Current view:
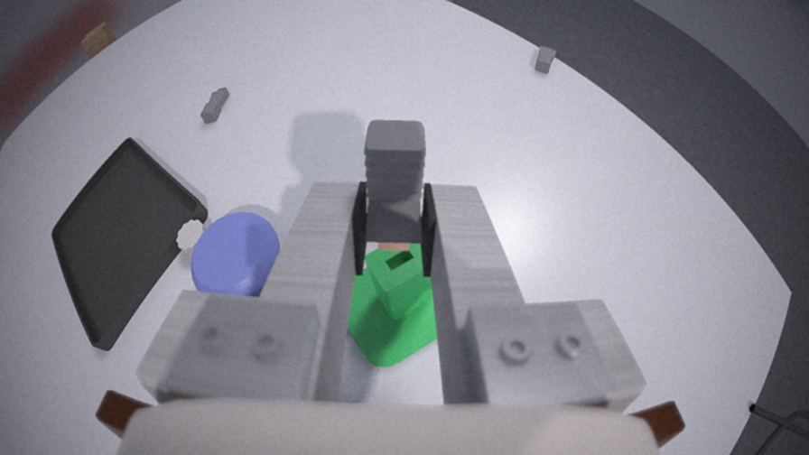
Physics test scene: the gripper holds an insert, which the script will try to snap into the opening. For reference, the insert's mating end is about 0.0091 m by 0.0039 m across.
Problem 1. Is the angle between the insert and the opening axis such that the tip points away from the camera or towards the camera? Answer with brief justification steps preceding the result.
If it were straight, the insert would be seen about 27° from end-on
It's seen about 36° from end-on
Its top leans 36 - 27 = 9° away from the camera, so its tip points towards the camera
=> Towards

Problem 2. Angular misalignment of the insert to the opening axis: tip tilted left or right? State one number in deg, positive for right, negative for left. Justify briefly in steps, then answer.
Tip at [393, 245]
30 mm back along its center line: [394, 171]
If it were straight, that would be at [384, 186]
The difference has a component of 12.2 px right
At about 4.27 px/mm, that's 12.2 / 4.27 = 2.9 mm
Its top leans asin(2.9 / 30) = 6° that way, so its tip points left
=> -6

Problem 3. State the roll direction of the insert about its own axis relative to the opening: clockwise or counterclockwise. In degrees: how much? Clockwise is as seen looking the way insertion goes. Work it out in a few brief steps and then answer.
Across its tip, its midline runs from [379, 245] to [407, 245]
Matched to the opening, that would run from [381, 251] to [405, 239]
So it's rolled about 32° clockwise
=> 32 deg clockwise

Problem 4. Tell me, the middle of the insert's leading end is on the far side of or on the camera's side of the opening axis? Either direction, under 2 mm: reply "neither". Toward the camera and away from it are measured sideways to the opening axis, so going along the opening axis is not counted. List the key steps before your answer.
Tip at [393, 245], opening at [399, 259]
Gap along the axis ≈ 20.4 mm
Pushed straight in, it lands at [397, 270]
Its miss has a component of 11.0 px towards the camera
Scale that way ≈ 2.5 px/mm
Offset = 11.0 / 2.5 = 4.4 mm
=> Camera's side
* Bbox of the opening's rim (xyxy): [384, 248, 414, 271]
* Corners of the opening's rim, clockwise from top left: [384, 261], [407, 248], [414, 257], [391, 271]
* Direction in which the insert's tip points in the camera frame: [-0.03, 0.63, 0.78]
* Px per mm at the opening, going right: 2.7
